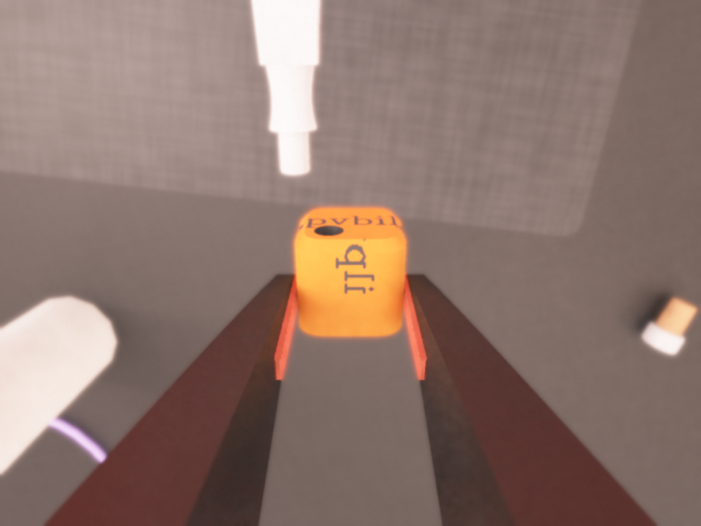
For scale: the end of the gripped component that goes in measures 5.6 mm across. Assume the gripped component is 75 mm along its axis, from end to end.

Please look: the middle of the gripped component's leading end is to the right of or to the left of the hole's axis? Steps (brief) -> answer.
Leading end at (295, 171), hole at (328, 230)
Gap along the axis ≈ 11.4 mm
Pushed straight in, it lands at (298, 225)
Its miss has a component of 30.6 px left
Scale that way ≈ 4.92 px/mm
Offset = 30.6 / 4.92 = 6.2 mm
Answer: Left
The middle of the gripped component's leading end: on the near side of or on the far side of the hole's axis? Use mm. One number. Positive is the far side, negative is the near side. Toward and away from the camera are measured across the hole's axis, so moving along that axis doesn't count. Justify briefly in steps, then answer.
Leading end at (295, 171), hole at (328, 230)
Gap along the axis ≈ 11.4 mm
Pushed straight in, it lands at (298, 225)
Its miss has a component of 5.6 px to the far side
Scale that way ≈ 1.72 px/mm
Offset = 5.6 / 1.72 = 3.3 mm
Answer: +3.3
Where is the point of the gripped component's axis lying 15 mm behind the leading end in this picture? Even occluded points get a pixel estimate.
(291, 90)
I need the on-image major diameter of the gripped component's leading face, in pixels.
28
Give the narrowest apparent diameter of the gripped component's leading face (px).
7
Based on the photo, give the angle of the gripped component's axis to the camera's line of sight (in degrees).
76
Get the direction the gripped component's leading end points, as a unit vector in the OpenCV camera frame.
[0.00, 0.91, 0.42]
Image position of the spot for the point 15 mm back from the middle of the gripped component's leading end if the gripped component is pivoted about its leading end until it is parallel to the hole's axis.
(291, 90)
